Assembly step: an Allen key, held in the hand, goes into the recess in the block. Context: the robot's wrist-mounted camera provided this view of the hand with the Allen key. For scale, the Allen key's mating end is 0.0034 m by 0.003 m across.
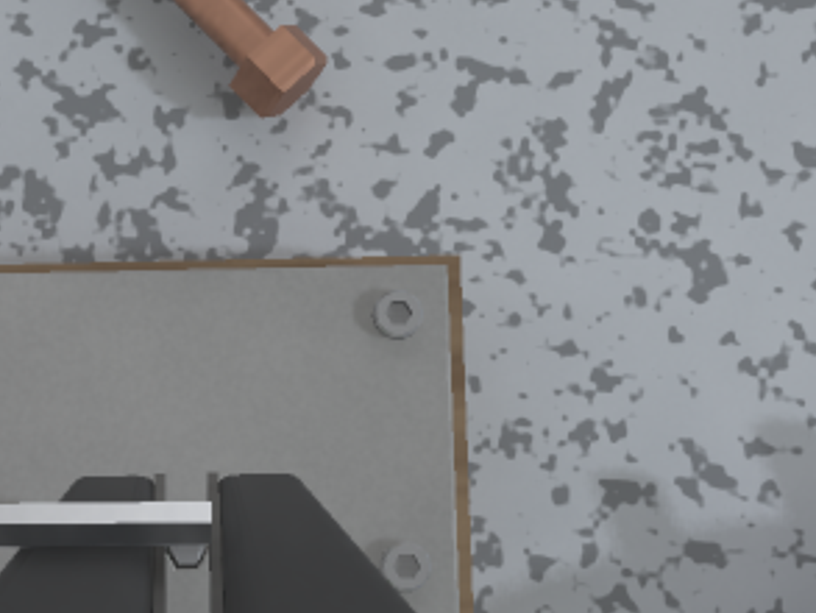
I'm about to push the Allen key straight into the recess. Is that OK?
Yes. It's lined up and straight, so slide it straight in.
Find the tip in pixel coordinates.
(187, 550)
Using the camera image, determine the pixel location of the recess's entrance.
(186, 550)
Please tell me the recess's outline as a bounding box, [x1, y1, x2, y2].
[166, 531, 205, 568]
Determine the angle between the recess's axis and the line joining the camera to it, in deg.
3 degrees
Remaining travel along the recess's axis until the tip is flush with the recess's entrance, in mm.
Hard to tell when looking along the axis: probably 0 to 16 mm. A look from the side would settle it.
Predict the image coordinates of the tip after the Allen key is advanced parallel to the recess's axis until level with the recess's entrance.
(187, 551)
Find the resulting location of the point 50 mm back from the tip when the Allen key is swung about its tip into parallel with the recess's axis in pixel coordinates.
(187, 518)
